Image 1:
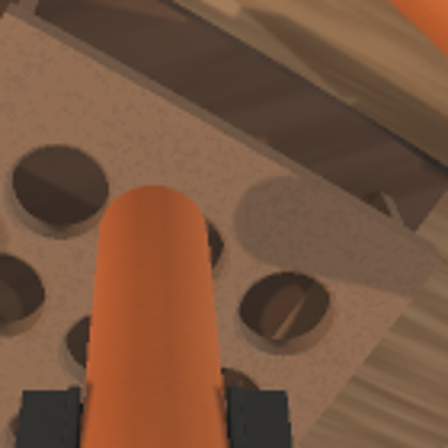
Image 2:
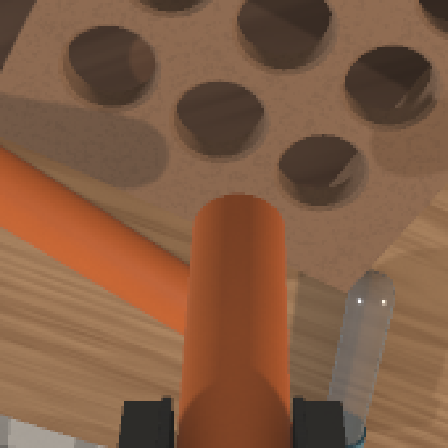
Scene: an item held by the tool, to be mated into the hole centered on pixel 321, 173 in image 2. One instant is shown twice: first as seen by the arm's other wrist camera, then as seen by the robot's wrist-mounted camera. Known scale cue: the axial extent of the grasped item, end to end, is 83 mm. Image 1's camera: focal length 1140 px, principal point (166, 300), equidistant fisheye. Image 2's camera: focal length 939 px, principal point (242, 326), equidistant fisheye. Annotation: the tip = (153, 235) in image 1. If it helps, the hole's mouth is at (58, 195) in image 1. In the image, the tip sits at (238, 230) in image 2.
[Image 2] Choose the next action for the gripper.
Move the item 17.4 mm to the right. Then push it straight in.
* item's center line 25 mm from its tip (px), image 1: (153, 308)
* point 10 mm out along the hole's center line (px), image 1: (53, 219)
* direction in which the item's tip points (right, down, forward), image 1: [-0.01, -0.48, 0.88]
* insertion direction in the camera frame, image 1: [0.00, -0.49, 0.87]
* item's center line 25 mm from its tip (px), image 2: (236, 320)
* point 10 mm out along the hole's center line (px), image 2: (324, 202)
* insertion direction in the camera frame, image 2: [0.00, -0.71, 0.70]
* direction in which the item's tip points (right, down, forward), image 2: [0.01, -0.72, 0.70]
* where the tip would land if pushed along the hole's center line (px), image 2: (239, 175)
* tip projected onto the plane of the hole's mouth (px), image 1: (153, 191)
